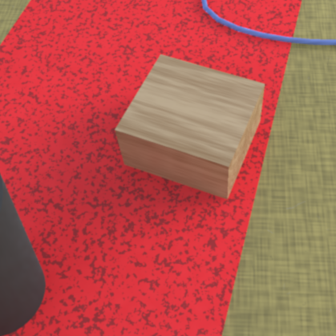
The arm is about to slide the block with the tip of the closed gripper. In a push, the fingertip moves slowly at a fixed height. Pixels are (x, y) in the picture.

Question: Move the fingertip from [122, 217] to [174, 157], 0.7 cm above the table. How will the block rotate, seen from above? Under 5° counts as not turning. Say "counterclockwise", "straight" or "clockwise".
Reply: straight
